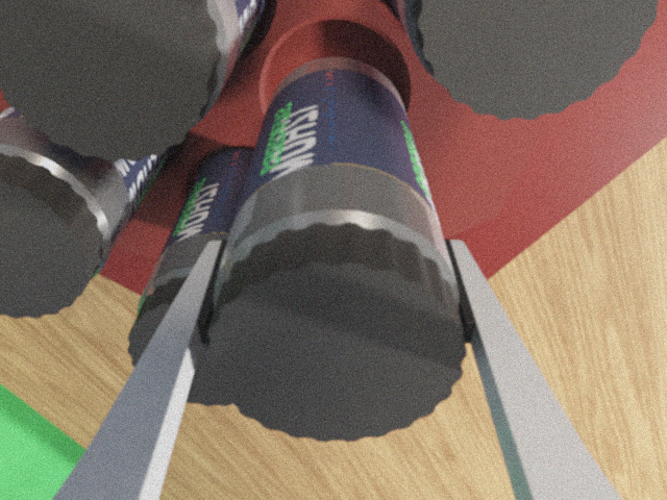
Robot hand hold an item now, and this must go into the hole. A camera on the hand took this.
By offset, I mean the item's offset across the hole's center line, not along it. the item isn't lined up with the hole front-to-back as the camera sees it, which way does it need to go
forward, toward the camera
